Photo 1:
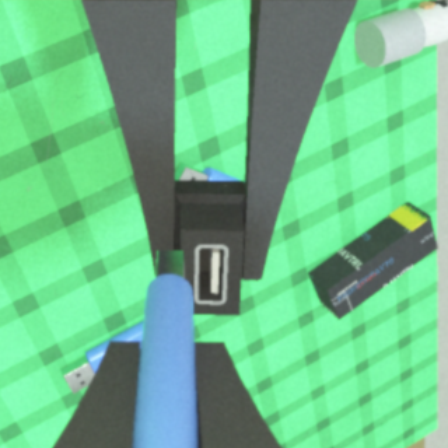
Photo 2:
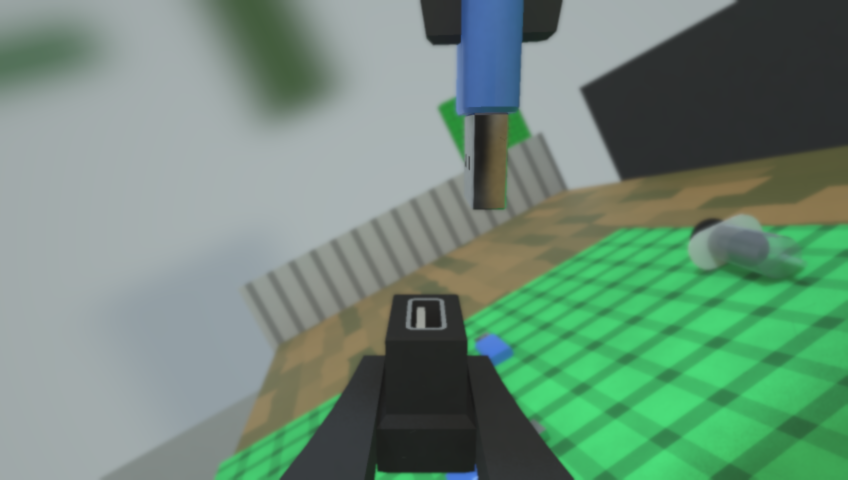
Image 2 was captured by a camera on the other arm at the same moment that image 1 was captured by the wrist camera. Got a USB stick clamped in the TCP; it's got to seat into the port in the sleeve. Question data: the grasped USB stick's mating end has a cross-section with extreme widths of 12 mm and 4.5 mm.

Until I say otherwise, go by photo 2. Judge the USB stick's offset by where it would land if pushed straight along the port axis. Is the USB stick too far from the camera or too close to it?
Too close to the camera, by 10.9 mm.
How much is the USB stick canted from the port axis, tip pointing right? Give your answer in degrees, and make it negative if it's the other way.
1
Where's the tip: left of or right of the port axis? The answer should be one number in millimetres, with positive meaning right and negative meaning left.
8.6
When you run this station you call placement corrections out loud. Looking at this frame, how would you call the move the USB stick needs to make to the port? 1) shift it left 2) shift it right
1
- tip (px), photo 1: (170, 280)
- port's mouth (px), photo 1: (210, 275)
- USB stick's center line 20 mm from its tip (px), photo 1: (168, 355)
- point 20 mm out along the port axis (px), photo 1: (214, 333)
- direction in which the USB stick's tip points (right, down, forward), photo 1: [0.05, -0.40, 0.92]
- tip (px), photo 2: (483, 202)
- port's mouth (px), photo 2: (426, 313)
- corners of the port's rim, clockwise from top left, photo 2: (412, 300), (439, 300), (442, 328), (410, 328)
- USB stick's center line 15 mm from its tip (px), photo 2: (485, 90)
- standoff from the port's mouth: 21.0 mm
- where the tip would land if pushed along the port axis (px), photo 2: (479, 342)
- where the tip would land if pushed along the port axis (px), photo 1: (172, 224)
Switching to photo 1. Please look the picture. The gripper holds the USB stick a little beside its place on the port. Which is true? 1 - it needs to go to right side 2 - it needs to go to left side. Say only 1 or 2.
1
